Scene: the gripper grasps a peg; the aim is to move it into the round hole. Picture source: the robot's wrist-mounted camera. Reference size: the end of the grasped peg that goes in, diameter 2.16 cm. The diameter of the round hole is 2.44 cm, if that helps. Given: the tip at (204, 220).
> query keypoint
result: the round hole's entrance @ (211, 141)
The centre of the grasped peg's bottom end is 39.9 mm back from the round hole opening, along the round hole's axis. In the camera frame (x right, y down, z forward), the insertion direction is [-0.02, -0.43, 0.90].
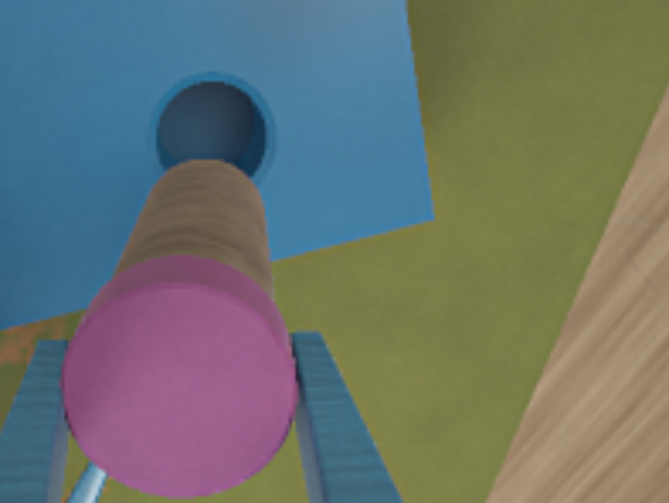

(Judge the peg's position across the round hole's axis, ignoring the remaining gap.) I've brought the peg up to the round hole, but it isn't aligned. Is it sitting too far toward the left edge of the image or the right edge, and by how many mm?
The left edge, 3.0 mm
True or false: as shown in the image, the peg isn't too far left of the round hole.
False
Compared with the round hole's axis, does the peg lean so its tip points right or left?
Right
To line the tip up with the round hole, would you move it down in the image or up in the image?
Up
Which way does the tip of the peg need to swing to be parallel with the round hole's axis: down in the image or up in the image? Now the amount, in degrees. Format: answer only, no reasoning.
Up, 0.3°
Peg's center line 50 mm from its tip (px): (189, 316)
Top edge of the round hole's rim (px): (212, 81)
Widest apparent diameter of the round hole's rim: 116 px
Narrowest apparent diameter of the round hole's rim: 112 px
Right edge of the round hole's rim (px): (267, 141)
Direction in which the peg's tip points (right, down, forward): [0.06, -0.42, 0.91]
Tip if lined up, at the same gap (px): (222, 178)
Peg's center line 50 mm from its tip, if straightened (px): (219, 318)
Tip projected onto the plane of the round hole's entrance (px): (197, 176)
